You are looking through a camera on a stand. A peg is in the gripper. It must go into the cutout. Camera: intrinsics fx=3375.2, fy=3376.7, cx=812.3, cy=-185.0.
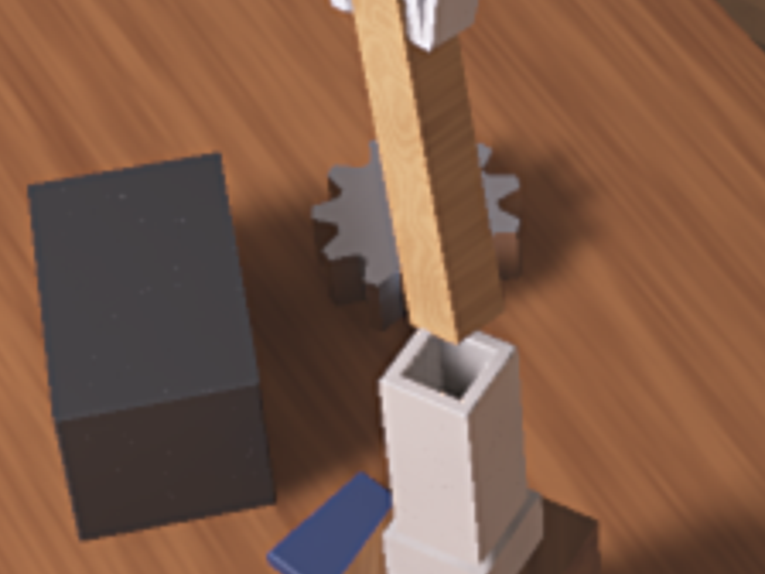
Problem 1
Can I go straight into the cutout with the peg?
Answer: Not yet. Tilt the peg's rear end 4.2° right and 15.2° towards the camera, pivoting on its tip. Twist it 13.1° counterclockwise, as seen from its rear end. Move the peg 3 mm left and 5 mm towards the camera. Then slide it straight in.
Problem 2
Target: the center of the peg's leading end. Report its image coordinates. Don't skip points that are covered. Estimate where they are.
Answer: [458, 317]
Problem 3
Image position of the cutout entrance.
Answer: [449, 363]
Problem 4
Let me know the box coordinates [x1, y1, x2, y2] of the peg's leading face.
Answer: [411, 290, 504, 345]
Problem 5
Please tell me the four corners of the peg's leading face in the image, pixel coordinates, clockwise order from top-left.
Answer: [411, 323], [458, 290], [504, 311], [457, 345]
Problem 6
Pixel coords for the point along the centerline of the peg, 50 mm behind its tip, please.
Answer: [419, 98]
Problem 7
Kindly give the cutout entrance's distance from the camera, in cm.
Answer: 66.4 cm
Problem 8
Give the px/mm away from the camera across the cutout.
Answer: 4.1
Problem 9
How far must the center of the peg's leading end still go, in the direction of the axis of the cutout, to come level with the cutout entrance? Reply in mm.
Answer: 7 mm
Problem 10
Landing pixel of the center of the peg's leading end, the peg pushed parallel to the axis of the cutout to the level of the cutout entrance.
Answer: [460, 342]
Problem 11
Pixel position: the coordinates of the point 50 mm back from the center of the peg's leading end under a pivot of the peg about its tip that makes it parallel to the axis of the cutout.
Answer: [443, 141]
